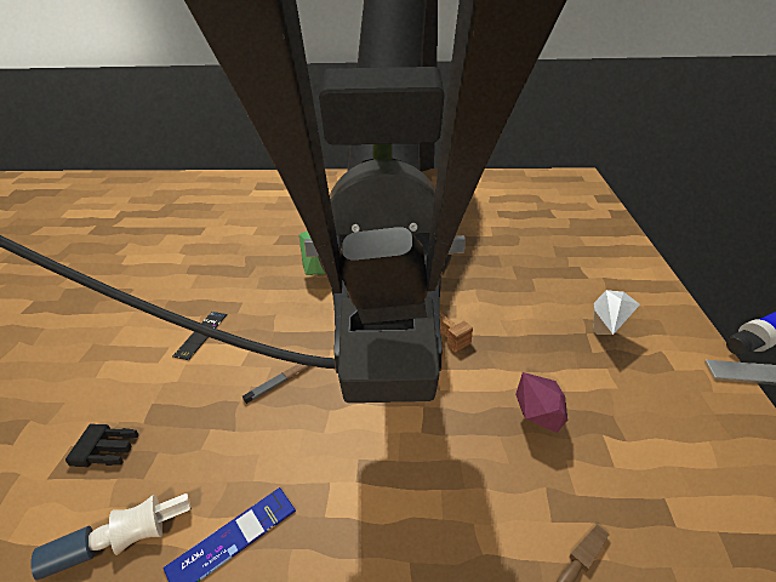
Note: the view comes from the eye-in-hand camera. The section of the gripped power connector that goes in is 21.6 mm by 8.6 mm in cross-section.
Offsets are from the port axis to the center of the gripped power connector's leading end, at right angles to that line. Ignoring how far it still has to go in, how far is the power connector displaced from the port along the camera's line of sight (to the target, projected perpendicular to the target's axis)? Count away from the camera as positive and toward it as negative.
-2 mm
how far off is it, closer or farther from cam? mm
closer, 2 mm
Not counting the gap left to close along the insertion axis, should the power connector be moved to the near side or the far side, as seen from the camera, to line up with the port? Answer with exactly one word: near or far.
far
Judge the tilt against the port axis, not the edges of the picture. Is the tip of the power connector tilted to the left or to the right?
The tip is tilted to the right.
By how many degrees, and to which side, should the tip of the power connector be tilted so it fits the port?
8° to the left
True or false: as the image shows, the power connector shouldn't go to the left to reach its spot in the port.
False
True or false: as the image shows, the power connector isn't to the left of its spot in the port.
True
